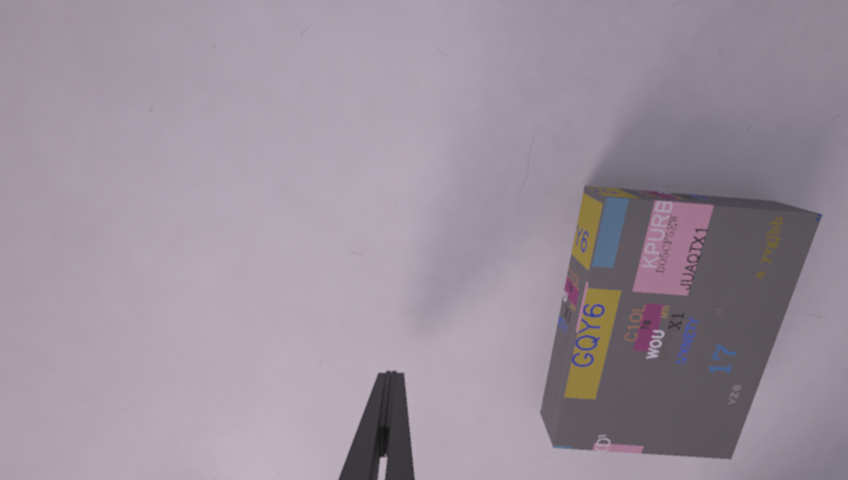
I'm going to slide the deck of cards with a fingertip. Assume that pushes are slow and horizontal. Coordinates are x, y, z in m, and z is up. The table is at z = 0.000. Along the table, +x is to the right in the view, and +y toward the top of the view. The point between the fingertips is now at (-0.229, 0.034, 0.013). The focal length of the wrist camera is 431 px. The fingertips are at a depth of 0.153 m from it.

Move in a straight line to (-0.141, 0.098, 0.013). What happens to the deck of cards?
It slides, and turns clockwise by about 25° (seen from above).

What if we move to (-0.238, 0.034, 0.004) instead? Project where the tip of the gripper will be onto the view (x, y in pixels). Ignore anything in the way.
(371, 368)

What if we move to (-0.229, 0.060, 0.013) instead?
(390, 319)
